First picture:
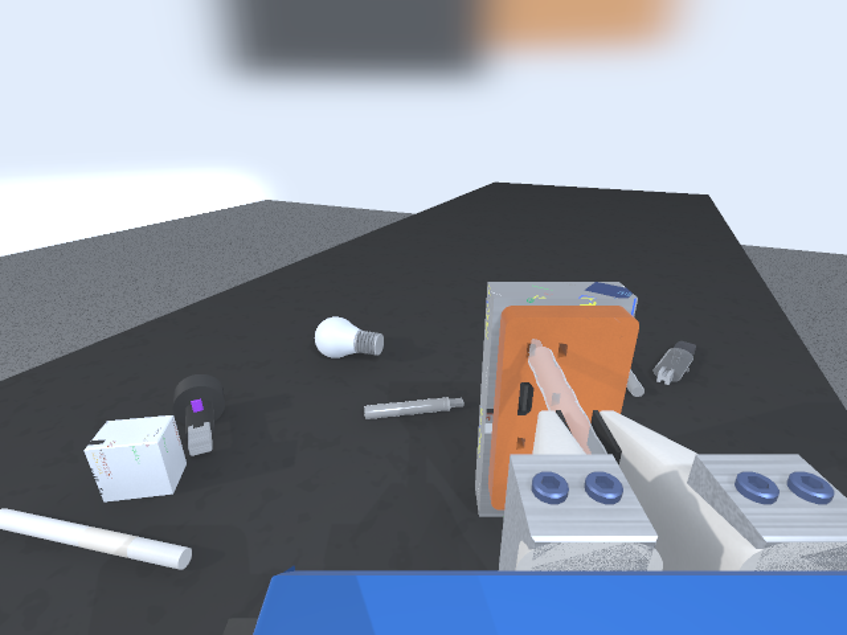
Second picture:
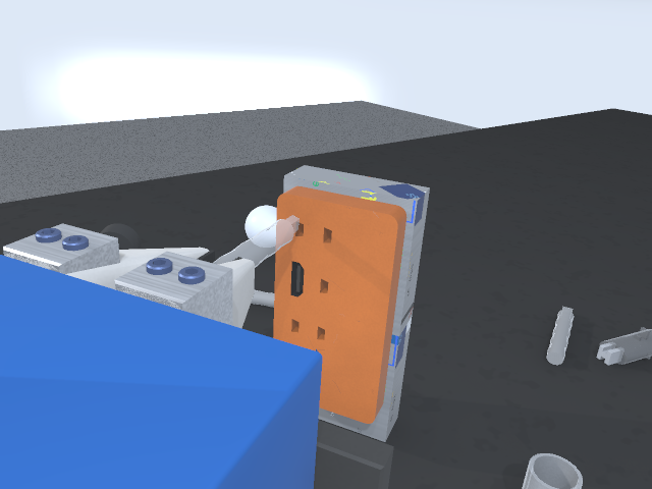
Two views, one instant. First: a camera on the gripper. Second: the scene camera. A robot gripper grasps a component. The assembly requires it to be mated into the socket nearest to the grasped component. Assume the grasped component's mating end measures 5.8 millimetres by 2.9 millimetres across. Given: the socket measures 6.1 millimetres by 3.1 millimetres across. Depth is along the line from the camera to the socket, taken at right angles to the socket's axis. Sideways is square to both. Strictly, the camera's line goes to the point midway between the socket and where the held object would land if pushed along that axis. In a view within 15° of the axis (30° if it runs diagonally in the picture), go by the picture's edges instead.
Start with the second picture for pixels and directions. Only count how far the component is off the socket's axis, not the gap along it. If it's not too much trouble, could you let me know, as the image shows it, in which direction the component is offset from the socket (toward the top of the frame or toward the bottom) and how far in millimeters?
Toward the top of the frame, 3 mm
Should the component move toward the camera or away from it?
away
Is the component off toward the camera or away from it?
toward
